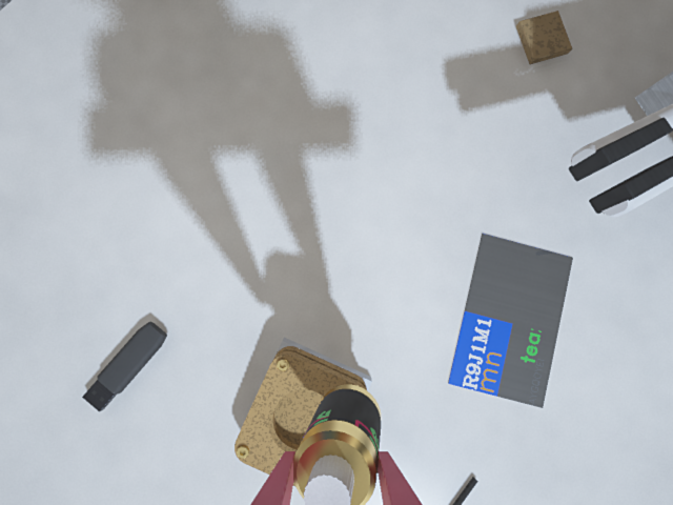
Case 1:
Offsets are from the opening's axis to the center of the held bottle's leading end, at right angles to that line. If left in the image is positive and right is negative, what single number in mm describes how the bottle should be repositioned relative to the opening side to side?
+21.5 mm
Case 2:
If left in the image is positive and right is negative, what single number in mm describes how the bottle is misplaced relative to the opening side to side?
-21.5 mm
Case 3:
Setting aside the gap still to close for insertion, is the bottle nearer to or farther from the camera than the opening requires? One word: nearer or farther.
nearer
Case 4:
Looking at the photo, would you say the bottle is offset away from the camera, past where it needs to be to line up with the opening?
No
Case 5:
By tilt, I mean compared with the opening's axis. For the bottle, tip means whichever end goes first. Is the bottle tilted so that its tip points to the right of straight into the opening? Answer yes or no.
yes
